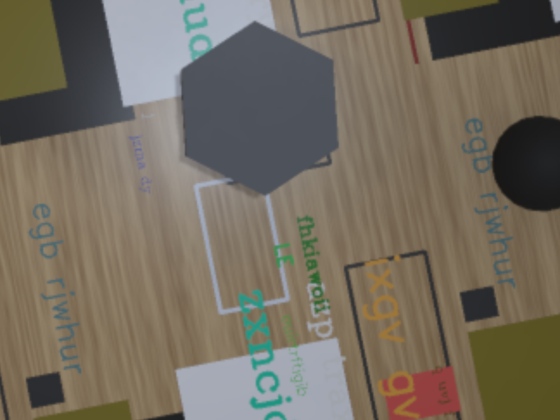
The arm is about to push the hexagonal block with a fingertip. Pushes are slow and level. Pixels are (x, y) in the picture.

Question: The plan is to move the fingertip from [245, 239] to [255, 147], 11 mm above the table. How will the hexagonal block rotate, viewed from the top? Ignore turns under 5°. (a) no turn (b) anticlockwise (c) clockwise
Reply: a
